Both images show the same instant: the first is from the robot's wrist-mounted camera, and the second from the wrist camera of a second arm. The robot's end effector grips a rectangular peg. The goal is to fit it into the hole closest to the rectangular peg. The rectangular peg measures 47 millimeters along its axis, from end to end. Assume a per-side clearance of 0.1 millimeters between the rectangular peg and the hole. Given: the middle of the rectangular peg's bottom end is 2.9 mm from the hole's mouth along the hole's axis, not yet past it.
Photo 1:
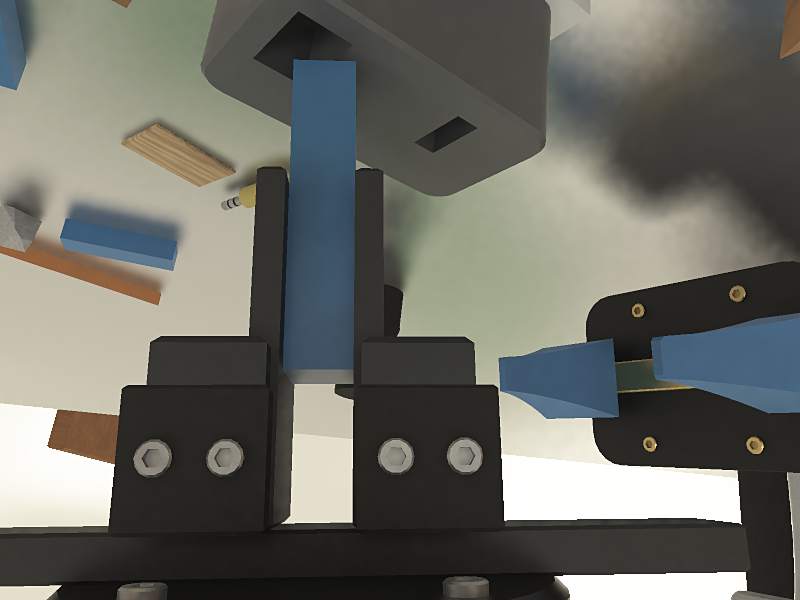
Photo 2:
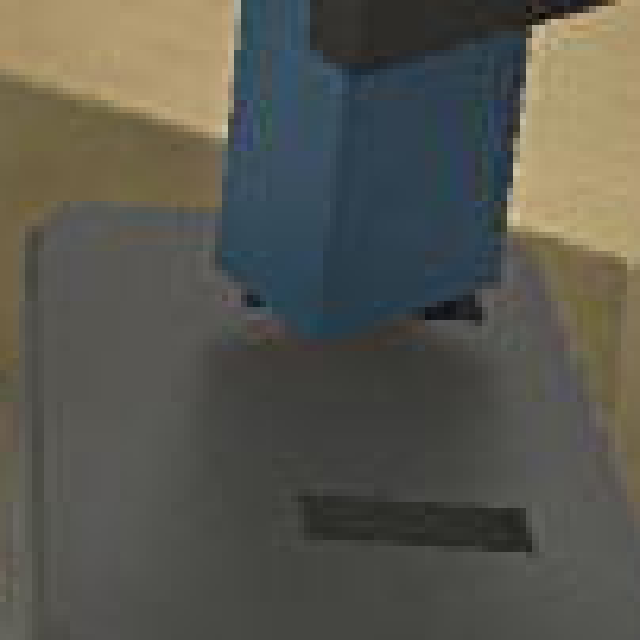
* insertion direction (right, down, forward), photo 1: [0.11, -0.93, 0.34]
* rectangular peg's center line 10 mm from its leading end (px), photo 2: [373, 128]
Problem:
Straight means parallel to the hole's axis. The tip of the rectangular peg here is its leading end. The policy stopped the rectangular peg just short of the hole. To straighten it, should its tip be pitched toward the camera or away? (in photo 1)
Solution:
Its tip should be pitched away from the camera.
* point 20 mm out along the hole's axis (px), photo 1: [280, 161]
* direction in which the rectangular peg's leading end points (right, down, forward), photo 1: [-0.01, -0.97, 0.26]
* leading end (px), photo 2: [356, 275]
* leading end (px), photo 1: [327, 86]
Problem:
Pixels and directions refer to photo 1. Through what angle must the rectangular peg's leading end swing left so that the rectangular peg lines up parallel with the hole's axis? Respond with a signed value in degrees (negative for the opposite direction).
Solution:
-8
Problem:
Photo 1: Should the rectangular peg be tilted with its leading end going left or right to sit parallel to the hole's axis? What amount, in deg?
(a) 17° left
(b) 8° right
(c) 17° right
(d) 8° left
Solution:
b
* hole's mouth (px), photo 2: [357, 280]
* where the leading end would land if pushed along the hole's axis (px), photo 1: [329, 72]
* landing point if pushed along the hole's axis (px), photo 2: [352, 320]
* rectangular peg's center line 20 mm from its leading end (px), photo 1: [324, 201]
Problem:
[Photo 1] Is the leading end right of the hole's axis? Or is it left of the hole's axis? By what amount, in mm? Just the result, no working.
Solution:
4.9 mm right
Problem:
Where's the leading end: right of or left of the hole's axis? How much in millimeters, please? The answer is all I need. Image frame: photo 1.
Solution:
4.9 mm right
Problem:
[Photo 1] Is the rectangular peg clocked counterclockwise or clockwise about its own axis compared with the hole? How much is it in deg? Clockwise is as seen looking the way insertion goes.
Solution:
35° counterclockwise
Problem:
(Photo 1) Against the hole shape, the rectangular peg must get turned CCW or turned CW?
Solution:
CW
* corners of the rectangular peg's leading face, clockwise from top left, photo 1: [293, 59], [356, 61], [356, 110], [301, 109]
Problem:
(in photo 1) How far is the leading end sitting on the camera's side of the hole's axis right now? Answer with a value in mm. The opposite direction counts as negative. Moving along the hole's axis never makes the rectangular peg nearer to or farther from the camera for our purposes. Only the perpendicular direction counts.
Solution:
-3.3
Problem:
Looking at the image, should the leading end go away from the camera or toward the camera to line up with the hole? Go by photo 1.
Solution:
toward
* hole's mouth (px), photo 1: [301, 51]
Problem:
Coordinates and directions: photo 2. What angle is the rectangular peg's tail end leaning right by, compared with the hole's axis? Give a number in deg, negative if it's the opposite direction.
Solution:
1
